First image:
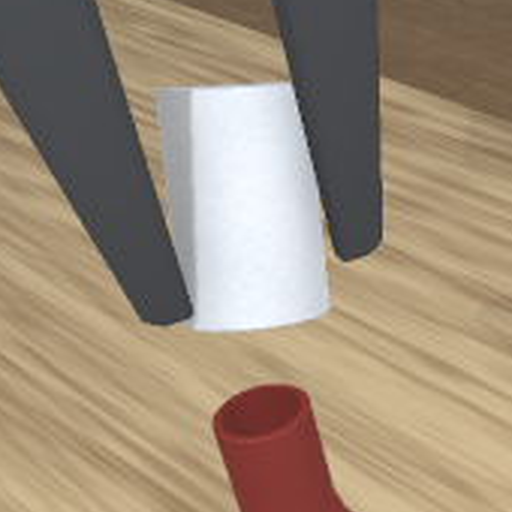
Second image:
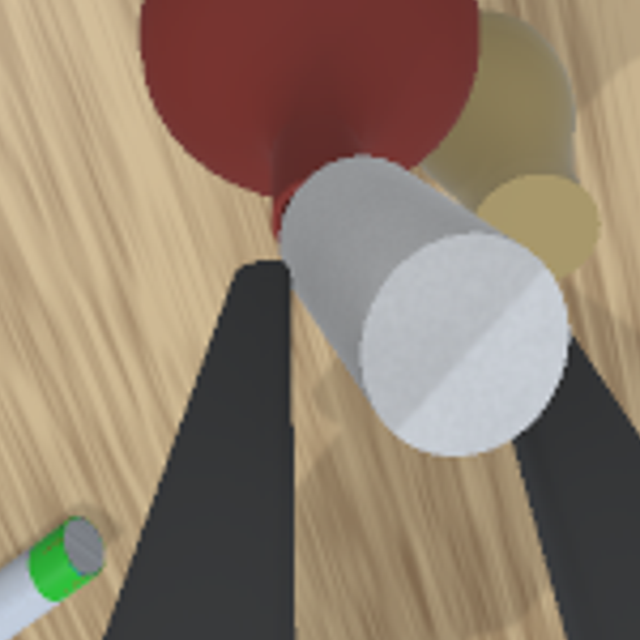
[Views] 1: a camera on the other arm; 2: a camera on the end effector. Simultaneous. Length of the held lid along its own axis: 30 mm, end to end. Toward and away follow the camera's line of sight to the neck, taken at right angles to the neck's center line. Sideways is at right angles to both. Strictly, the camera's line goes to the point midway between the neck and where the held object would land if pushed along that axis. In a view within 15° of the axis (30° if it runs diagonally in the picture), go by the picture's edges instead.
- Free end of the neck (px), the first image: (261, 411)
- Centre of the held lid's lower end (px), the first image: (257, 317)
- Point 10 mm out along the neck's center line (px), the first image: (242, 348)
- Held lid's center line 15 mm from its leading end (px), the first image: (245, 202)
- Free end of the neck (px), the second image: (320, 221)
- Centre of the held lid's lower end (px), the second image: (358, 237)
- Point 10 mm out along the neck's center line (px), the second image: (323, 272)
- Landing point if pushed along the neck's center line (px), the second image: (352, 185)
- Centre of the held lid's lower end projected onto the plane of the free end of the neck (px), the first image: (275, 382)
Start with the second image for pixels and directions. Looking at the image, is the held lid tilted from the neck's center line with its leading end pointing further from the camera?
Yes
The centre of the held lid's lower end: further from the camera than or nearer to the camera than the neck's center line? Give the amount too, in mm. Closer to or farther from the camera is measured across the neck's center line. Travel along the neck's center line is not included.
5 mm nearer
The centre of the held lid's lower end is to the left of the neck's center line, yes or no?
No
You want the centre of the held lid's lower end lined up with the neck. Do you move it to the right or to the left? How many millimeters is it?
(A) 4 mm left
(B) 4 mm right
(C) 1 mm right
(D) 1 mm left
A
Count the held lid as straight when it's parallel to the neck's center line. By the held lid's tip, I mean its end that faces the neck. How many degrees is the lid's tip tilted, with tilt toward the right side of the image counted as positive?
-14.4°
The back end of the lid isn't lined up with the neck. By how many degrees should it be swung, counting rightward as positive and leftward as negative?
-14.4°
